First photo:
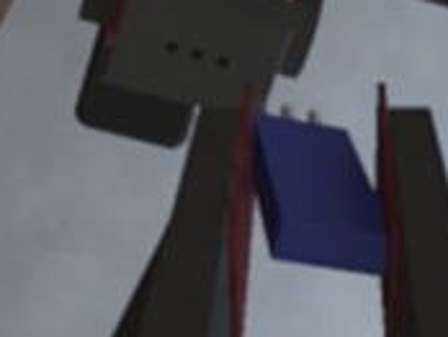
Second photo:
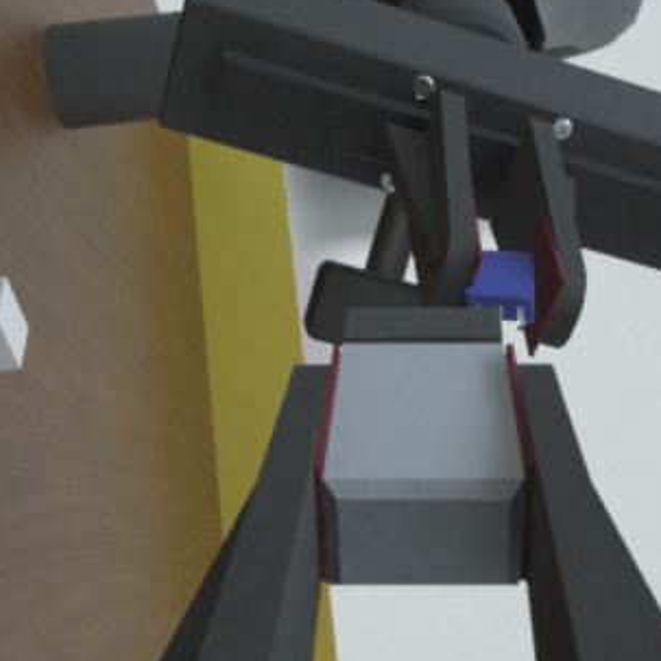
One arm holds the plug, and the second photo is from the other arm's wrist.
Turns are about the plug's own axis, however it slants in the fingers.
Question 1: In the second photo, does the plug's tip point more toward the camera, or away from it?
Toward

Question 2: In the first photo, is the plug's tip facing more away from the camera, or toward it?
Away

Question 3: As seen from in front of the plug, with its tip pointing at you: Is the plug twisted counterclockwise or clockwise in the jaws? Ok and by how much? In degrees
Counterclockwise, 15°
